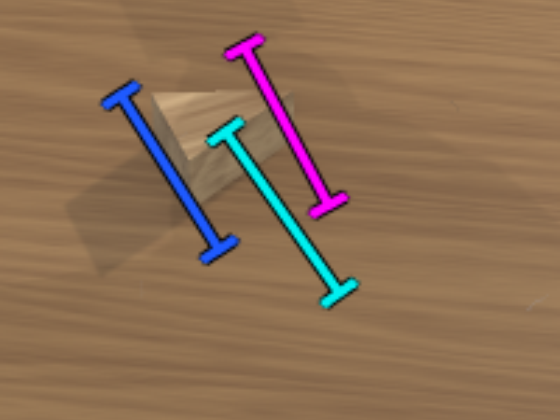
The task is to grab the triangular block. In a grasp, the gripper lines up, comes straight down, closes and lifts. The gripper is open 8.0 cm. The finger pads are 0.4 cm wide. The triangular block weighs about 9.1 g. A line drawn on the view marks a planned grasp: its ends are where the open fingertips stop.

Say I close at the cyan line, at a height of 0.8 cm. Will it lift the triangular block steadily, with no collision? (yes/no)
no
